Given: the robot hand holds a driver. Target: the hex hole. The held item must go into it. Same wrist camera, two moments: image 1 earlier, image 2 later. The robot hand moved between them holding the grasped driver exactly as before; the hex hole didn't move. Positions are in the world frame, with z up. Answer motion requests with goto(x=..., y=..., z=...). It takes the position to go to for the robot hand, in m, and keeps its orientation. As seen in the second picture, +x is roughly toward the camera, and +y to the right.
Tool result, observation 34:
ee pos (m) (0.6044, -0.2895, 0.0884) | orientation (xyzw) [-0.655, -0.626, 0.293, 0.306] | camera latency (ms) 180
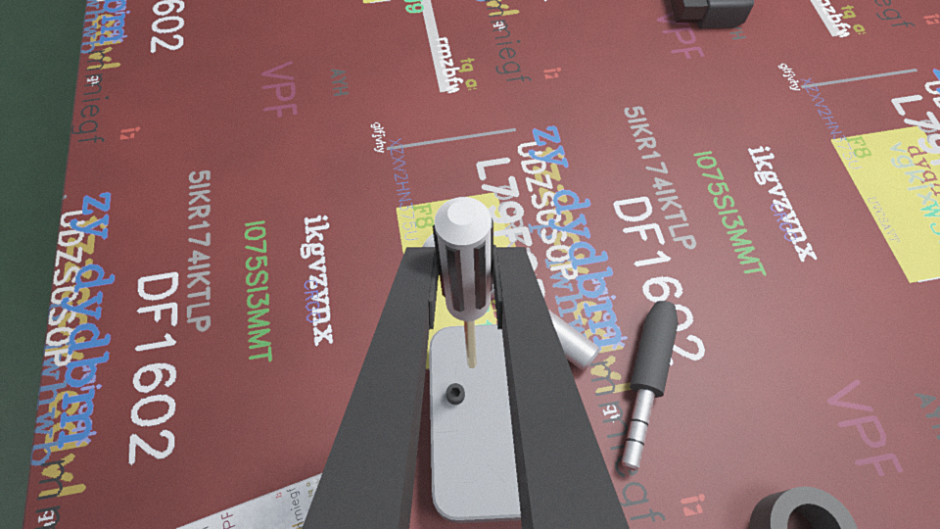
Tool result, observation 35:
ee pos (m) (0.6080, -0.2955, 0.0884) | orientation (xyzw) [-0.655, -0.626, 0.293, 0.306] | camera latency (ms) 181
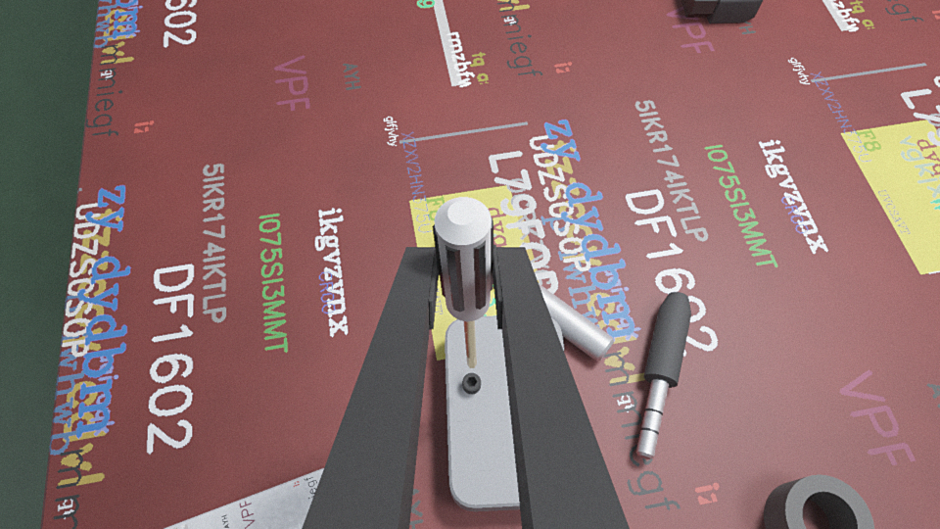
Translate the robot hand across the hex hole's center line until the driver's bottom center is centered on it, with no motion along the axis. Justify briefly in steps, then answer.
Now at (0.6080, -0.2955, 0.0884)
Move by (0.0012, 0.0000, 0.0000)
x: 0.6080 + 0.0012 = 0.6092
y: -0.2955 + 0.0000 = -0.2955
z: 0.0884 + 0.0000 = 0.0884
Final answer: goto(x=0.6092, y=-0.2955, z=0.0884)
